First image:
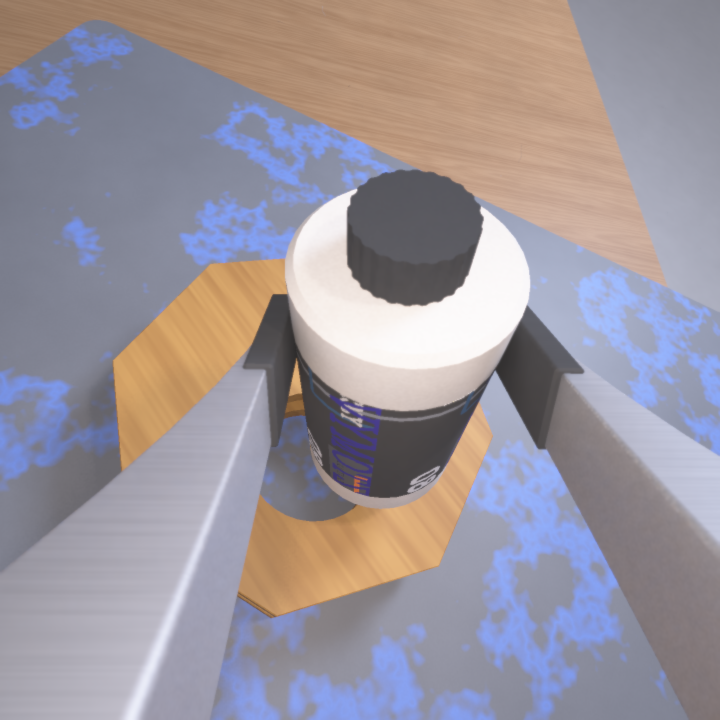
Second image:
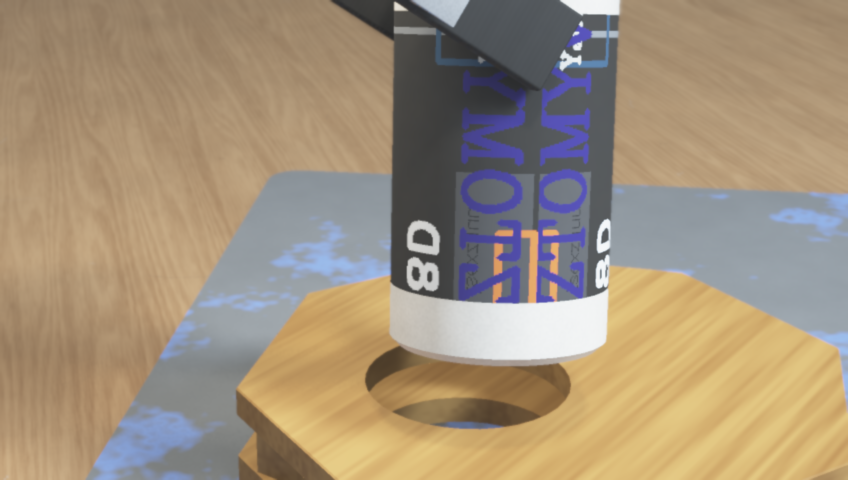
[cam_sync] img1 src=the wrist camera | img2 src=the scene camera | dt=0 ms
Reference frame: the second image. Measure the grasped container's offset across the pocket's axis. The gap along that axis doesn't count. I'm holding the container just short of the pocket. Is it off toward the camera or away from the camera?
It's off toward the camera.
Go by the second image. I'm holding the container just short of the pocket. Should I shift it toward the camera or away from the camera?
I should shift it away from the camera.
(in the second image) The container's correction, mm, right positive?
-7.1 mm
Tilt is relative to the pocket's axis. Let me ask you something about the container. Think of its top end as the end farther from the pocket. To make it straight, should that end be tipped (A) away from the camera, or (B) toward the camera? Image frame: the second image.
B
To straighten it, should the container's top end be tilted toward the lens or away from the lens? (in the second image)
Toward the lens, 12 degrees.
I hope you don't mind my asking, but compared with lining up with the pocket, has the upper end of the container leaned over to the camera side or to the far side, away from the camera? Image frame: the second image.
Far side
